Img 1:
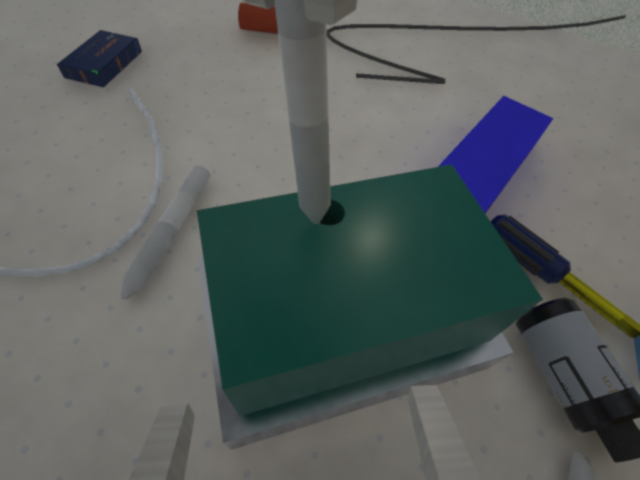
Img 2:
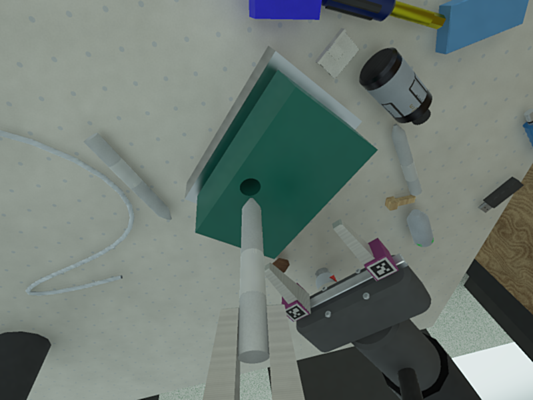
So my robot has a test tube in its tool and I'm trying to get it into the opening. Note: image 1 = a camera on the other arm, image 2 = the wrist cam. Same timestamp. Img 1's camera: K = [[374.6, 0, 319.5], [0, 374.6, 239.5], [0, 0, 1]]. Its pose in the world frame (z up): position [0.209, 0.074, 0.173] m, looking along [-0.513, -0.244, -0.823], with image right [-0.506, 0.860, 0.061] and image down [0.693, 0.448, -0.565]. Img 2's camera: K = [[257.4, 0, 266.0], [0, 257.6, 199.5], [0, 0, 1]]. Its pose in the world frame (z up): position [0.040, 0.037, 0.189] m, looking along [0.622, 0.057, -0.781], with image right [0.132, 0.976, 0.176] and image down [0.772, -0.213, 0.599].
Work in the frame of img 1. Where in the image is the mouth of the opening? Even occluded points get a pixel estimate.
x=328, y=212
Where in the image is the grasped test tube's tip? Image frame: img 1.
x=316, y=221
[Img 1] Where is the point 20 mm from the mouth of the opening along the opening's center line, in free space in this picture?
x=333, y=174
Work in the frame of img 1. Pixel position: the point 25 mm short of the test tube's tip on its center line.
x=312, y=168
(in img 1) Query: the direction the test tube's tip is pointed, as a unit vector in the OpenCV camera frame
[0.04, 0.62, 0.78]
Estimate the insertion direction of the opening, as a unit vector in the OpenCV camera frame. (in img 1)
[-0.06, 0.56, 0.82]
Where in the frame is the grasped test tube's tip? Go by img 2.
x=251, y=199
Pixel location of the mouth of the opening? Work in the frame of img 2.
x=250, y=187
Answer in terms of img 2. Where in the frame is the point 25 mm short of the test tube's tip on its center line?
x=251, y=228
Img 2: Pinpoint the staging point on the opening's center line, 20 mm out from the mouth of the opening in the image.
x=255, y=208
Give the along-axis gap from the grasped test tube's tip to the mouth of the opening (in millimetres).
2.0
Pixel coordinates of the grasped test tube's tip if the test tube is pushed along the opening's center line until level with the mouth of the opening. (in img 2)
x=251, y=197
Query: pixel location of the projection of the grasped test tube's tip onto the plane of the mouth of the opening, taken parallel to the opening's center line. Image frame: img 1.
x=315, y=224
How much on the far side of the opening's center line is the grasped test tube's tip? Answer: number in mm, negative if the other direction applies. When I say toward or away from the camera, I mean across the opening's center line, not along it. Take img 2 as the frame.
7.6
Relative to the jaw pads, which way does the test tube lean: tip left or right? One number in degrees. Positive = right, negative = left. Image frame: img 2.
0
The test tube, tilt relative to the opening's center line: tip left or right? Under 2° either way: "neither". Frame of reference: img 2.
Right
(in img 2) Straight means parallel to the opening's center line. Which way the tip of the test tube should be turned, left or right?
It should be turned to the left.
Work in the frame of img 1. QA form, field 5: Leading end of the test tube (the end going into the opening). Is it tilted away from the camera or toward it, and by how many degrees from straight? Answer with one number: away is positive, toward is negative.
-3°
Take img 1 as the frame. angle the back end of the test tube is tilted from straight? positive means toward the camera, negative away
-3°
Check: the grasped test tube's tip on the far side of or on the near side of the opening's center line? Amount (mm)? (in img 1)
6.5 mm to the near side
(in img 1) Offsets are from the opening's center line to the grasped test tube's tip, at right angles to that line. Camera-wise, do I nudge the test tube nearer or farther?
farther
